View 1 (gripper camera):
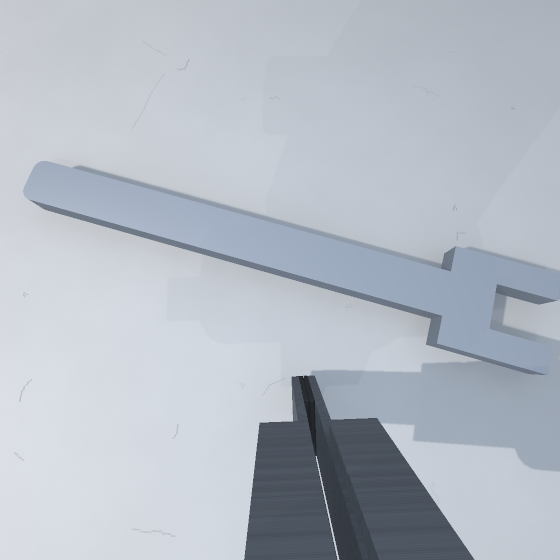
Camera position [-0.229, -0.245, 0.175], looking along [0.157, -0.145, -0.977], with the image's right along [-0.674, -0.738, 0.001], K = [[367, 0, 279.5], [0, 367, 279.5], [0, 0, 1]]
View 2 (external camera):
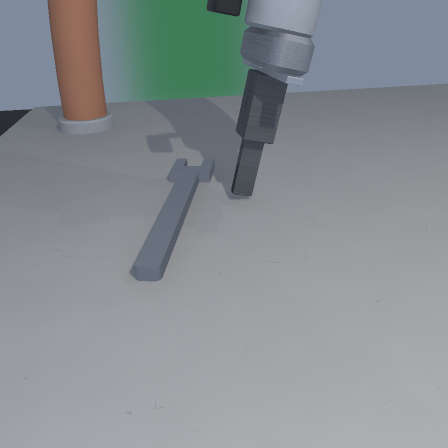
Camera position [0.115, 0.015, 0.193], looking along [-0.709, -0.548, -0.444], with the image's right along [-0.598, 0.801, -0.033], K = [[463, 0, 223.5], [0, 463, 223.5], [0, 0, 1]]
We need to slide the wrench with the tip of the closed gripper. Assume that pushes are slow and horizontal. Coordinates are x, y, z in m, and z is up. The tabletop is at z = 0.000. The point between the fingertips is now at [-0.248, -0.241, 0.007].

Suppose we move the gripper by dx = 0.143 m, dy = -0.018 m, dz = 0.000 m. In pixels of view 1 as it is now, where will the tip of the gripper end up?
[137, 155]

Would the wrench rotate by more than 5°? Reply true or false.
true

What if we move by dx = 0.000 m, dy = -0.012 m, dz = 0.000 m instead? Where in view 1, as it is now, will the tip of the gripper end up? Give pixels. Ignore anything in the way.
[323, 379]

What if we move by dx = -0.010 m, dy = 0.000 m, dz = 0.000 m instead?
[318, 416]

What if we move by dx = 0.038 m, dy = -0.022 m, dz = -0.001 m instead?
[282, 303]

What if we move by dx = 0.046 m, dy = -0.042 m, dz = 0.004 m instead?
[303, 259]
